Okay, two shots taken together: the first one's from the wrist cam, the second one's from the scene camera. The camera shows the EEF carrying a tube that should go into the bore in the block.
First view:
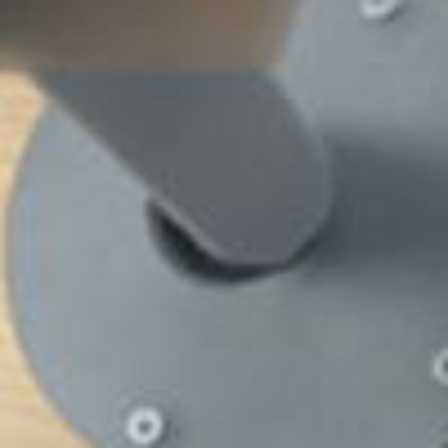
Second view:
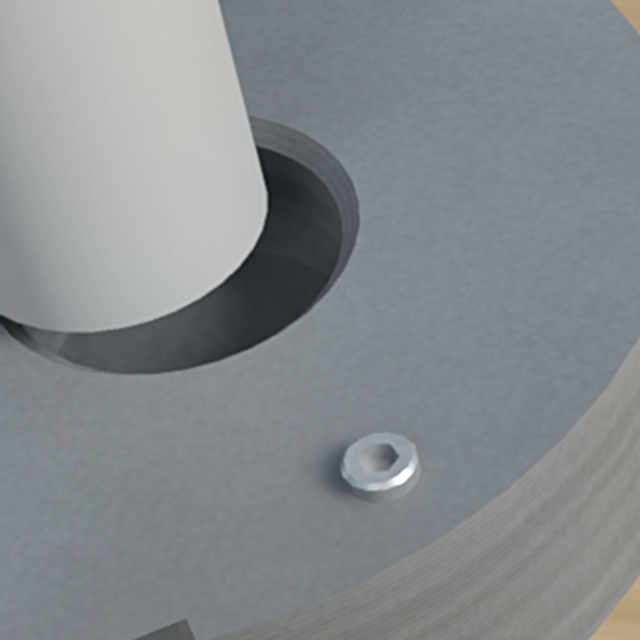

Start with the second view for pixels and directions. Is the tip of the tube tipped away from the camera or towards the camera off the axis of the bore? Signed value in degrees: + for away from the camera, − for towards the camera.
0
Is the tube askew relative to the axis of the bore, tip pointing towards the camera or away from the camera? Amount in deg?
0°
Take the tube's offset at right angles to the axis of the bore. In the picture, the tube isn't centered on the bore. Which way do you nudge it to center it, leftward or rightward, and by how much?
Rightward, 4 mm
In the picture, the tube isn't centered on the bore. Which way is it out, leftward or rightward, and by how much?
Leftward, 4 mm
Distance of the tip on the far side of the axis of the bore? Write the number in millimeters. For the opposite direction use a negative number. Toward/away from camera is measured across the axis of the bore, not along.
1
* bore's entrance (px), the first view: x=236, y=199
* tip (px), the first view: x=258, y=190
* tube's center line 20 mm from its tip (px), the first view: x=220, y=145
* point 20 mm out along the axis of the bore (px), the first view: x=196, y=155
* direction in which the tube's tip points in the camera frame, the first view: [0.38, 0.46, 0.80]
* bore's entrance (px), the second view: x=171, y=237
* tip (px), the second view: x=113, y=222
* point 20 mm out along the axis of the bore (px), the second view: x=111, y=38
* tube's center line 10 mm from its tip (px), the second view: x=82, y=124
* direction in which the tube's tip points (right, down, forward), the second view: [0.08, 0.69, 0.72]
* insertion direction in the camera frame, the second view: [0.08, 0.69, 0.72]
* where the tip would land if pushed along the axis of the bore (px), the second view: x=119, y=240
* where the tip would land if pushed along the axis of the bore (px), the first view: x=261, y=194
